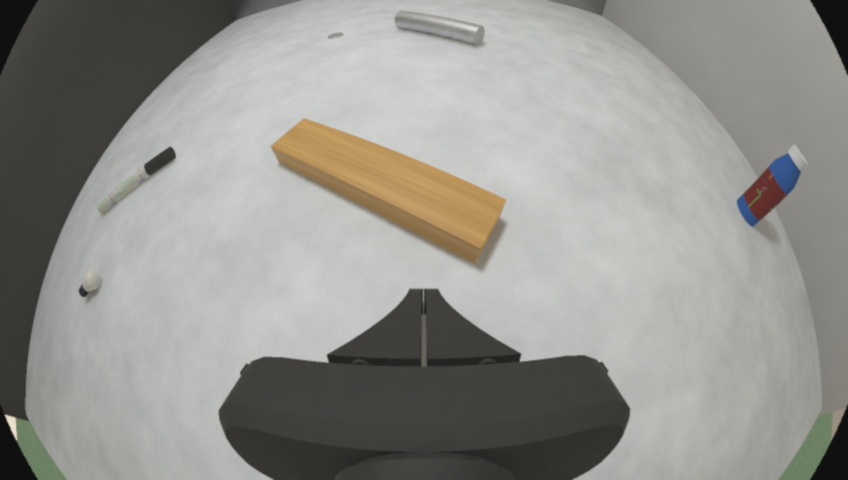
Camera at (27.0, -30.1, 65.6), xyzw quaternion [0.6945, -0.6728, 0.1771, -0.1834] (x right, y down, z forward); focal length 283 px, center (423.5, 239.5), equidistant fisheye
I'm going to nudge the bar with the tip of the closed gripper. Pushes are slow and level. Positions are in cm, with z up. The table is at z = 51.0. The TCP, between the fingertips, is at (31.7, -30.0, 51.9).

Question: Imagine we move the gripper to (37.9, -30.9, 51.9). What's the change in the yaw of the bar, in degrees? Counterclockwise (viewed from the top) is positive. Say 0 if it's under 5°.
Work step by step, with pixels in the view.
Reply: The push goes from (423, 292) to (442, 196).
In the view, it goes mostly up.
The center of mass is at (371, 174).
The push's line passes right of the center of mass.
Pushing up, right of the center of mass, turns it counterclockwise.
Answer: 16

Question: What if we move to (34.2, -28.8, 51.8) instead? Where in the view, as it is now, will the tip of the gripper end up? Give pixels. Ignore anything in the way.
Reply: (403, 250)
